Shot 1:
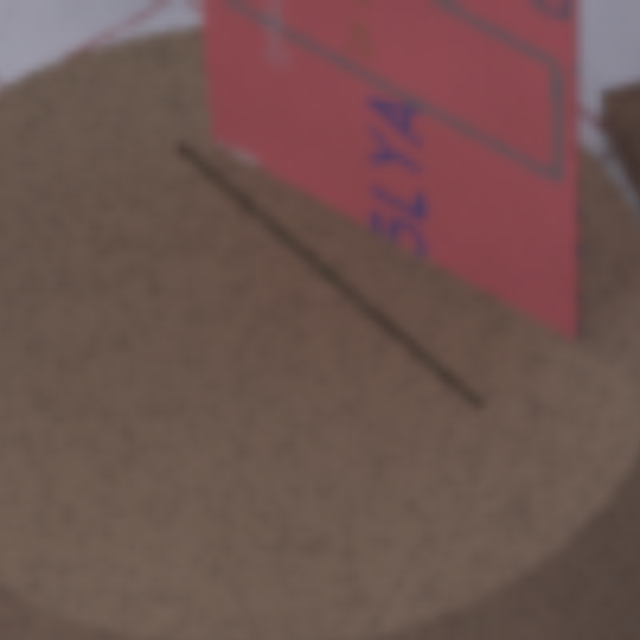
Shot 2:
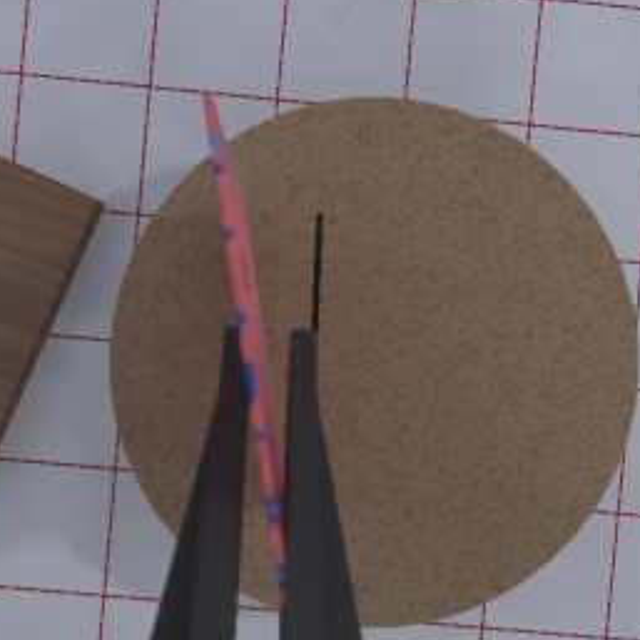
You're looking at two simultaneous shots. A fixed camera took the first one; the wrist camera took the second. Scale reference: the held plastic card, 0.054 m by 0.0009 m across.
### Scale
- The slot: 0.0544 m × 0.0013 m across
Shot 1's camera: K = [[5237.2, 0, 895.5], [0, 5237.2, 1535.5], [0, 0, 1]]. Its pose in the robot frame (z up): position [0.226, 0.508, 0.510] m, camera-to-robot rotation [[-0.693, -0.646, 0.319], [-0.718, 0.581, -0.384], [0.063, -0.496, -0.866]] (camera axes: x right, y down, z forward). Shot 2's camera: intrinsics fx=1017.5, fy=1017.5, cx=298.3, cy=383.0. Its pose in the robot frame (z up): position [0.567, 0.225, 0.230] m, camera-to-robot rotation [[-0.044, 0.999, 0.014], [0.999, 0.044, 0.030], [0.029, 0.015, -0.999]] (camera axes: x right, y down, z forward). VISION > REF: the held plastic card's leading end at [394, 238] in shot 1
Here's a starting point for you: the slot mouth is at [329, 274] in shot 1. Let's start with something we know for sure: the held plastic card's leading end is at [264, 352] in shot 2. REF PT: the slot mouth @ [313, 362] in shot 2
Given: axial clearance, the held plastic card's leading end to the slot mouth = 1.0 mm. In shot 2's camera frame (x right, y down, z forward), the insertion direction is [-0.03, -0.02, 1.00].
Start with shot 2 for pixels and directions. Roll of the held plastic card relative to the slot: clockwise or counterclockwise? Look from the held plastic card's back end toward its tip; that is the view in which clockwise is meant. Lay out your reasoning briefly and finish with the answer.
Across its tip, its midline runs from [242, 211] to [285, 490]
Matched to the slot, that would run from [270, 209] to [258, 492]
So it's rolled about 11° counterclockwise
Final answer: Counterclockwise
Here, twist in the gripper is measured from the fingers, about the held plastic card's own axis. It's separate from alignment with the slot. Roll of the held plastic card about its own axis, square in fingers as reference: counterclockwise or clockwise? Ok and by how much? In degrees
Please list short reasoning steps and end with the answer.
Across its tip, its midline runs from [242, 211] to [285, 490]
Square in the fingers, that would run from [270, 209] to [258, 492]
So it's rolled about 11° counterclockwise
Final answer: 11° counterclockwise
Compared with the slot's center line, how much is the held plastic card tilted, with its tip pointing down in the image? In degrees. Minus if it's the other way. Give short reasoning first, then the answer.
Tip at [264, 352]
50 mm back along its center line: [258, 359]
If it were straight, that would be at [262, 346]
The difference has a component of 13.1 px down in the image
At about 7.58 px/mm, that's 13.1 / 7.58 = 1.7 mm
Its back end leans asin(1.7 / 50) = 2° that way, so its tip points up in the image
Final answer: -2
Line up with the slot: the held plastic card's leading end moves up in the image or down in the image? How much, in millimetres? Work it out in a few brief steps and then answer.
Tip at [264, 352], slot at [313, 362]
Gap along the axis ≈ 1.0 mm
Pushed straight in, it lands at [264, 352]
Its miss has a component of 9.9 px up in the image
Scale that way ≈ 5.49 px/mm
Offset = 9.9 / 5.49 = 1.8 mm
Final answer: 1.8 mm down
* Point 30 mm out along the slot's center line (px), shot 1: [321, 88]
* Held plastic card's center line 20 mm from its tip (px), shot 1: [388, 111]
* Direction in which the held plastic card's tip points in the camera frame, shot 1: [-0.05, 0.52, 0.85]
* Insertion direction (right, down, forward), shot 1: [-0.06, 0.50, 0.87]
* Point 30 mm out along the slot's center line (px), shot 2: [321, 360]
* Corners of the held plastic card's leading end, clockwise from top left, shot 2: [240, 211], [245, 210], [288, 490], [283, 491]
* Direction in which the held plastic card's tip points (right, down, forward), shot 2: [-0.02, -0.05, 1.00]
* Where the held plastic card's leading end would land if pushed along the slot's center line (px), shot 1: [394, 244]
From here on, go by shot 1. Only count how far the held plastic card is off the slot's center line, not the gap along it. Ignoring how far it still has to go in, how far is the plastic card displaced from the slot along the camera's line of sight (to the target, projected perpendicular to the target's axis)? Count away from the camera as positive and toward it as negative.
+4.6 mm
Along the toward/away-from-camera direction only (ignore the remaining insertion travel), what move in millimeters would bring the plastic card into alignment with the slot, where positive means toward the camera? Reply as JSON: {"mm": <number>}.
{"mm": 4.6}
